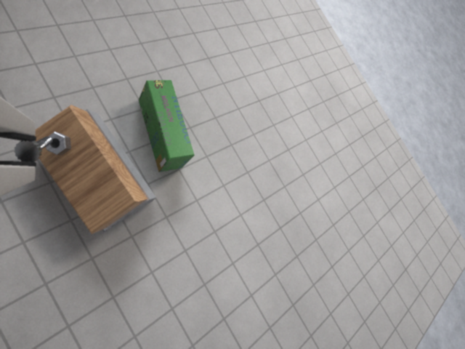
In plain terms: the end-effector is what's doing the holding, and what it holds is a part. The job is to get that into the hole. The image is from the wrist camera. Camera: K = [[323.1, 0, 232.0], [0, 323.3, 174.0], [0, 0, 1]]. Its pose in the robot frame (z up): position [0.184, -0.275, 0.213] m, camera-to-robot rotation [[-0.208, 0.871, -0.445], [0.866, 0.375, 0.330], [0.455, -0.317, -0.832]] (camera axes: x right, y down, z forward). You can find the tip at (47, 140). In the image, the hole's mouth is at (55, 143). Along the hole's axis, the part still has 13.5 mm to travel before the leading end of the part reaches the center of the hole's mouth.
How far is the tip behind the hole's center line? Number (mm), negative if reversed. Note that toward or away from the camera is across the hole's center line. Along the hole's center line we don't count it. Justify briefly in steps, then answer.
Tip at (47, 140), hole at (55, 143)
Gap along the axis ≈ 13.5 mm
Pushed straight in, it lands at (62, 143)
Its miss has a component of 7.5 px toward the viewer
Scale that way ≈ 1.92 px/mm
Offset = 7.5 / 1.92 = 3.9 mm
Answer: -3.9
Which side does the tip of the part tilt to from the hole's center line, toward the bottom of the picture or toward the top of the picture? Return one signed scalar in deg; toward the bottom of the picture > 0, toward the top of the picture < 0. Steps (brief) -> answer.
Tip at (47, 140)
20 mm back along its center line: (30, 149)
If it were straight, that would be at (20, 135)
The difference has a component of 12.7 px toward the bottom of the picture
At about 2.38 px/mm, that's 12.7 / 2.38 = 5.3 mm
Its back end leans asin(5.3 / 20) = 15° that way, so its tip points toward the top of the picture
Answer: -15
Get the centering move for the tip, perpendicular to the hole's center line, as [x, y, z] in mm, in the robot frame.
[0.9, -3.4, -1.8]
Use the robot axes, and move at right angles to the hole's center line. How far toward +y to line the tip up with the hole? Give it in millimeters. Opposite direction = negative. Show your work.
Move toward the bottom of the picture ≈ 0.8 mm, along [0.89, 0.22, -0.39]
Move away from the viewer ≈ 3.9 mm, along [0.05, -0.92, -0.39]
y: 0.8 × 0.22 + 3.9 × -0.92 = -3.4 mm
Answer: -3.4
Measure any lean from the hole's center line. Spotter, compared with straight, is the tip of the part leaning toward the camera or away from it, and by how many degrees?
Away from the camera, 14°
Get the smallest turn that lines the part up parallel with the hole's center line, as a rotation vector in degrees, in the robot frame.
[13, -11, -11]
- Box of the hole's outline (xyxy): [50, 138, 60, 148]
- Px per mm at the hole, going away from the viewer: 1.9
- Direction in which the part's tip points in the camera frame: [-0.17, -0.30, 0.94]
